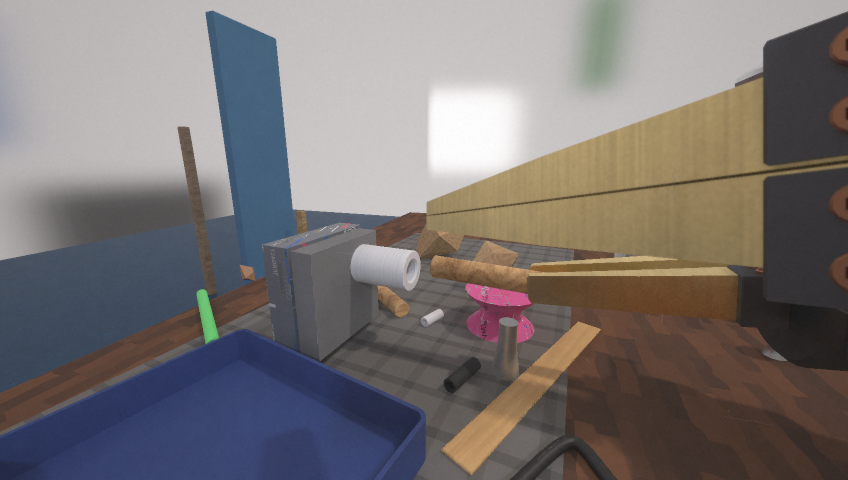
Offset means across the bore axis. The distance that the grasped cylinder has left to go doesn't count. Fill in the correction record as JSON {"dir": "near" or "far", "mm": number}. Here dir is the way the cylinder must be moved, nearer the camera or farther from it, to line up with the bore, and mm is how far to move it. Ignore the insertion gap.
{"dir": "far", "mm": 4.1}
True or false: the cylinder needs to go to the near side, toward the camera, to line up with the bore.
False
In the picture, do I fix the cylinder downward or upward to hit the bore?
Fix it downward in the picture.
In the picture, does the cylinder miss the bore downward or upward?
It misses upward in the picture.
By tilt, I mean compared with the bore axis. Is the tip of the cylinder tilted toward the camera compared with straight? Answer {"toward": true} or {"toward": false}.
{"toward": true}
